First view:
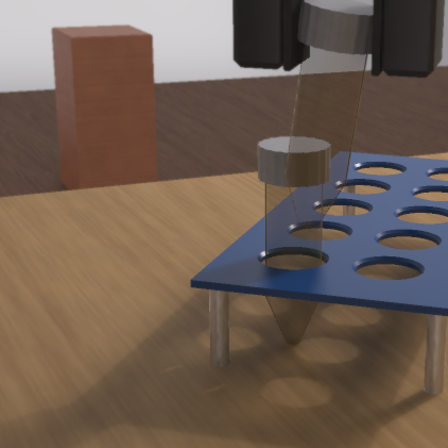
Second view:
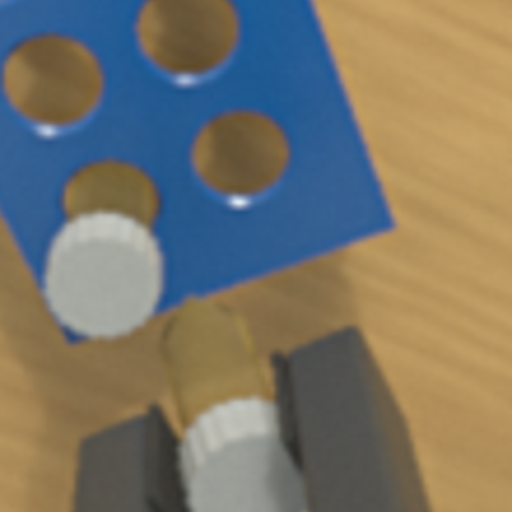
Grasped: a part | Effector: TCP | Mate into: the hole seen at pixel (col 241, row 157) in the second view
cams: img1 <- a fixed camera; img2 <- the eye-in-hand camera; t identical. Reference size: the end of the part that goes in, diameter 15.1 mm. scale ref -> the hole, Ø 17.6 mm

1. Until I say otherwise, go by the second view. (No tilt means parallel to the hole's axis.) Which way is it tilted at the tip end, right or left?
left

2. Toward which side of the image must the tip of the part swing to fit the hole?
Right

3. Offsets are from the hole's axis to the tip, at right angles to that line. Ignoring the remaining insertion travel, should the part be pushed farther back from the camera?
No.

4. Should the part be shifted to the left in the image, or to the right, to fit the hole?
It should be shifted to the right.

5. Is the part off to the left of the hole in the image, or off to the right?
It's off to the left.
